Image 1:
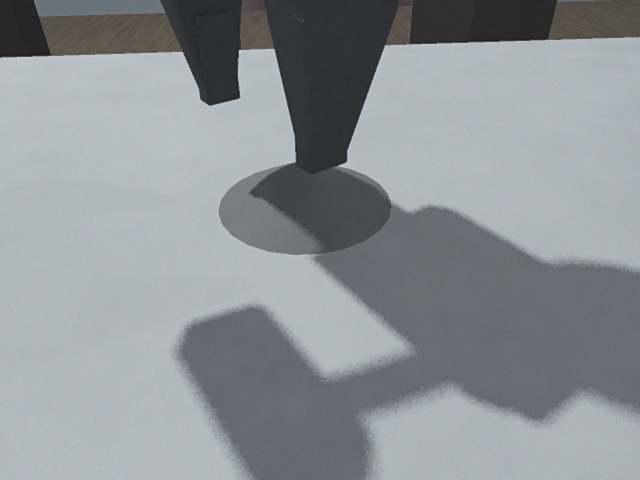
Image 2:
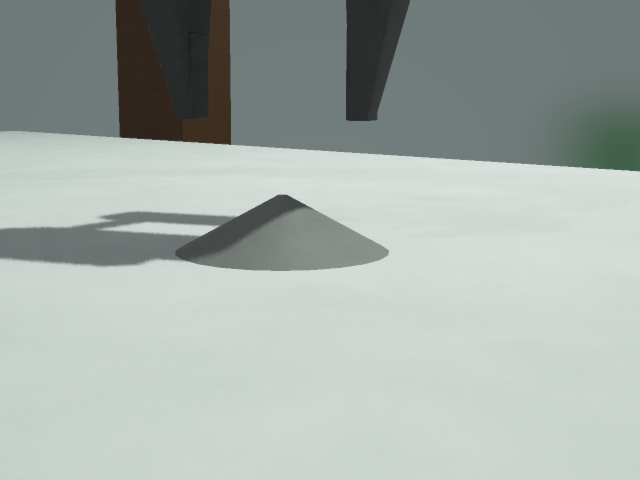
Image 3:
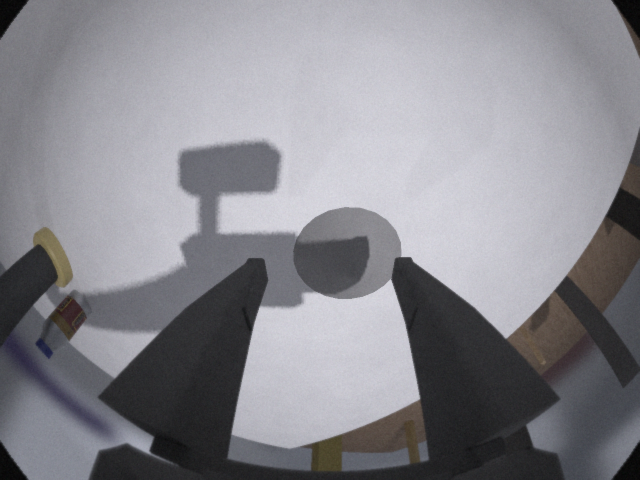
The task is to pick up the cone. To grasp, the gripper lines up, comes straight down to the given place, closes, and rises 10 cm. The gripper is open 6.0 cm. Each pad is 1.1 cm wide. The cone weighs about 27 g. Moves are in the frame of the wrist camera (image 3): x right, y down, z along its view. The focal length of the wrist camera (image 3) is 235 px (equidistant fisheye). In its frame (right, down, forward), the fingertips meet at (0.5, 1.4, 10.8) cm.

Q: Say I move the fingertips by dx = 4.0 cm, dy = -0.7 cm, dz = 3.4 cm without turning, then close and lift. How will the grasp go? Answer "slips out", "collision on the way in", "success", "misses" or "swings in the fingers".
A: collision on the way in

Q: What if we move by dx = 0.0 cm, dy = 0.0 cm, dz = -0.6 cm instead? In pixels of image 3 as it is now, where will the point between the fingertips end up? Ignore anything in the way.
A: (330, 272)

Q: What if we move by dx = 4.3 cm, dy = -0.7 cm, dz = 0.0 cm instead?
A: (416, 254)

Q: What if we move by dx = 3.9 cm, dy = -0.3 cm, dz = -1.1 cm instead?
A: (419, 264)
